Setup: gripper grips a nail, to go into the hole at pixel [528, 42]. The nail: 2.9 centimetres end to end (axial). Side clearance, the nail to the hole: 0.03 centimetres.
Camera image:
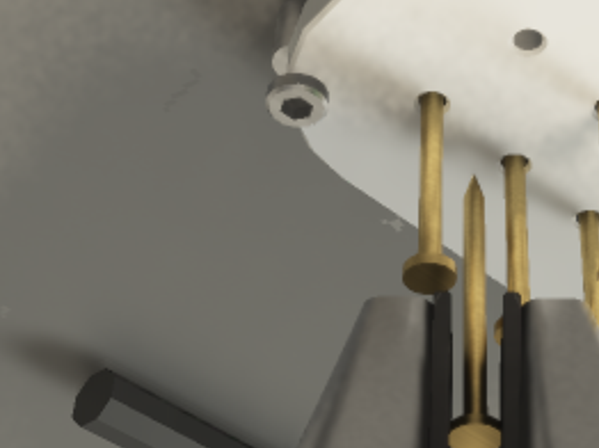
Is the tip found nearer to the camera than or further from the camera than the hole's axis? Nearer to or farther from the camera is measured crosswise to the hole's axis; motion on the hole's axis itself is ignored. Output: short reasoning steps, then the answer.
Tip at (473, 175), hole at (528, 42)
Gap along the axis ≈ 1.3 mm
Pushed straight in, it lands at (473, 164)
Its miss has a component of 120.4 px further from the camera
Scale that way ≈ 7.91 px/mm
Offset = 120.4 / 7.91 = 15.2 mm
Answer: further
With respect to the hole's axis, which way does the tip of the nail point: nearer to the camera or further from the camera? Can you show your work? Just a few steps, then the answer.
If it were straight, the nail would be seen about 49° from end-on
It's seen about 46° from end-on
Its rear end leans 49 - 46 = 3° nearer to the camera, so its tip points further from the camera
Answer: further
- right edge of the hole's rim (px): (542, 42)
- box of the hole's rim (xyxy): [513, 32, 542, 53]
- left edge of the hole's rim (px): (513, 43)
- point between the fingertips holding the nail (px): (476, 336)
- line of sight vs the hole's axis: 44°
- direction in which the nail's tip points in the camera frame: [-0.02, -0.74, 0.67]
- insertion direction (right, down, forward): [-0.02, -0.78, 0.62]
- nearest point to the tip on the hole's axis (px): (528, 54)
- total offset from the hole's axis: 16.0 mm
